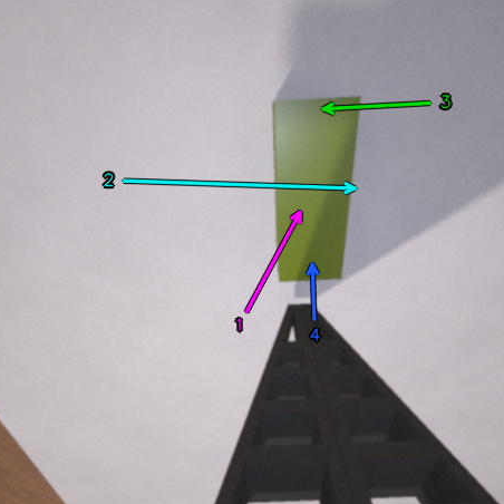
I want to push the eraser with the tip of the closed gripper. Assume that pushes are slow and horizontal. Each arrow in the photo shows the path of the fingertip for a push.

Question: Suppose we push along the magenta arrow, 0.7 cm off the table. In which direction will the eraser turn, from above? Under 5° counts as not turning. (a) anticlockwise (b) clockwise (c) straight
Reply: a
